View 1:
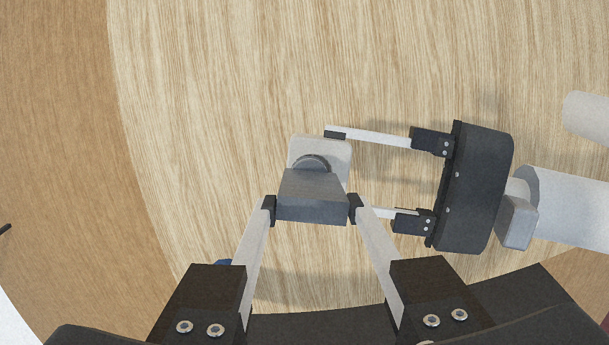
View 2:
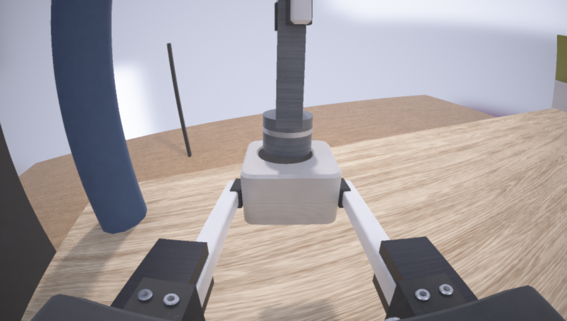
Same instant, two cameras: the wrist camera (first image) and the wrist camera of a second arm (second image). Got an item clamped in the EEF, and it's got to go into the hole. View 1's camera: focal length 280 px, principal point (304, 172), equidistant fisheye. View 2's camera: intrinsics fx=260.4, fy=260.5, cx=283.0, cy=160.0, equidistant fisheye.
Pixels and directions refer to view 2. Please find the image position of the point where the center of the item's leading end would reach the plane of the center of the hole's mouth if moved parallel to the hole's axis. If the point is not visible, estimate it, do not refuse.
(286, 150)
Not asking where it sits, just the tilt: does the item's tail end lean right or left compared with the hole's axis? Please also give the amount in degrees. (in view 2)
Right, 1°
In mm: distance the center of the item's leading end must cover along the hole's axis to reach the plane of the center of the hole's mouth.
0.5 mm
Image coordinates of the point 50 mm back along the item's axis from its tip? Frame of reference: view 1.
(310, 190)
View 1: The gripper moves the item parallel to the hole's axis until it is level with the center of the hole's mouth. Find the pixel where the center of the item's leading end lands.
(308, 173)
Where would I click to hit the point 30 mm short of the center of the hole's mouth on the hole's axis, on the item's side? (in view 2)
(285, 104)
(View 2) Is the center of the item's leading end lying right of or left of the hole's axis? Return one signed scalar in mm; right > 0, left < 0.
1.0
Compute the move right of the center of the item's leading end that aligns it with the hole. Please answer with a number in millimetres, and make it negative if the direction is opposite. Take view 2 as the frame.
-1.0
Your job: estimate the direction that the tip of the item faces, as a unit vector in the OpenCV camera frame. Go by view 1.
[-0.01, -0.24, 0.97]
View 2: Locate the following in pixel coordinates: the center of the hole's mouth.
(285, 151)
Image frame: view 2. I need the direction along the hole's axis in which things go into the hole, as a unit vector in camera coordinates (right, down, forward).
[0.00, 0.91, 0.42]
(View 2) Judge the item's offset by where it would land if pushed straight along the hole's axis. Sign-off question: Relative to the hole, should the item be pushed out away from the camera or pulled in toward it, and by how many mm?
In toward the camera, 2.5 mm
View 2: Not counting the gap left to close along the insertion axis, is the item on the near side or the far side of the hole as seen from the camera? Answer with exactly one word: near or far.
far
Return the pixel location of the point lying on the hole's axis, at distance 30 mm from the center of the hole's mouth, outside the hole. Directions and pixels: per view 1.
(312, 184)
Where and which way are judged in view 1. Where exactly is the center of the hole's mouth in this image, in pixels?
(311, 174)
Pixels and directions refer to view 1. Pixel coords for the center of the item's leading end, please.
(308, 173)
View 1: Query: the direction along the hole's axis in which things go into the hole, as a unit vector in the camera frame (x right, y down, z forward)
[-0.01, -0.26, 0.97]
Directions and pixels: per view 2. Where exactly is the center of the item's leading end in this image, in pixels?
(286, 149)
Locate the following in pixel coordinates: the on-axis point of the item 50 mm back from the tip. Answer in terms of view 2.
(289, 70)
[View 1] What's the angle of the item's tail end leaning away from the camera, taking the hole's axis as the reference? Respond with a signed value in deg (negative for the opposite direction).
-1
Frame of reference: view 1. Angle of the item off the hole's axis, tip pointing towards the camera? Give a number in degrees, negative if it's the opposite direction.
-1
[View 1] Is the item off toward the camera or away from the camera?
toward the camera
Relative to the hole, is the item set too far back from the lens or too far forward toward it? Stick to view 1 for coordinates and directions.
Too far forward toward the lens, 1.5 mm.
